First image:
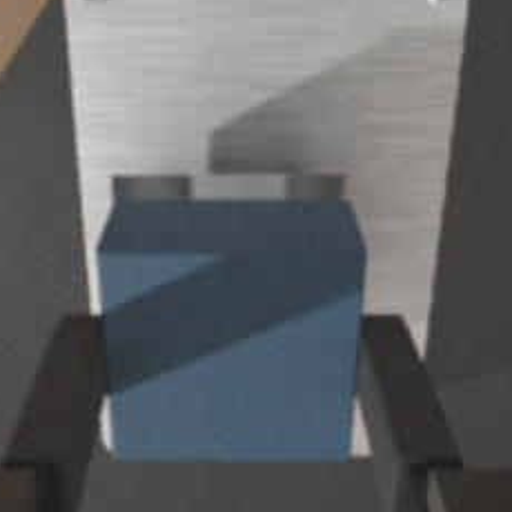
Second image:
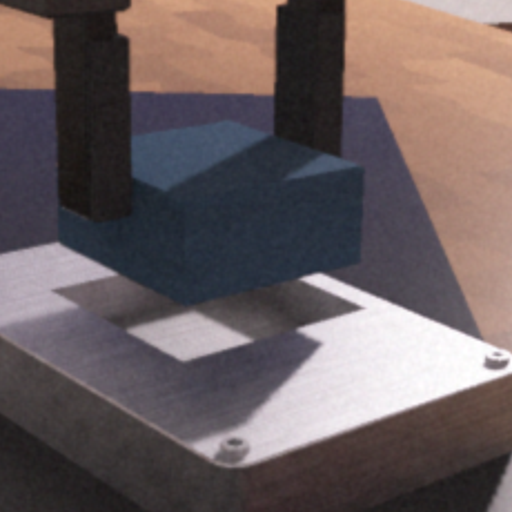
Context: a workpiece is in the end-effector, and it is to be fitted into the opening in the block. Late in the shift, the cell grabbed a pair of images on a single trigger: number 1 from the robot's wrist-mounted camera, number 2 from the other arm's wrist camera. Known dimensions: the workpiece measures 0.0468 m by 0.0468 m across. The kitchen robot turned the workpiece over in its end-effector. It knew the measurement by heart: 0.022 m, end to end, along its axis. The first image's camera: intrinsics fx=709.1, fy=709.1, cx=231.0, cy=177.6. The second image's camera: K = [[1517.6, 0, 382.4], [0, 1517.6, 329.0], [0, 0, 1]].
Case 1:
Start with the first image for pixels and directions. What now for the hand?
It's lined up and straight, so slide it straight in.
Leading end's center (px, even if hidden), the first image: (232, 298)
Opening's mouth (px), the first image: (228, 277)
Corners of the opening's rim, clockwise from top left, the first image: (110, 174), (345, 175), (332, 368), (124, 367)
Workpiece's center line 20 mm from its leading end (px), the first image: (231, 356)
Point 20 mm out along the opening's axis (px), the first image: (227, 328)
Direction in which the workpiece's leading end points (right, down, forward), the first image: [0.01, -0.38, 0.92]
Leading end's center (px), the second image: (209, 255)
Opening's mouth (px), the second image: (208, 299)
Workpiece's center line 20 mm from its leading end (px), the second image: (210, 166)
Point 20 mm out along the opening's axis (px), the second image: (209, 213)
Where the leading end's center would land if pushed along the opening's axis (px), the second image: (208, 301)
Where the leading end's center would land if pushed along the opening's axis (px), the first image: (232, 272)
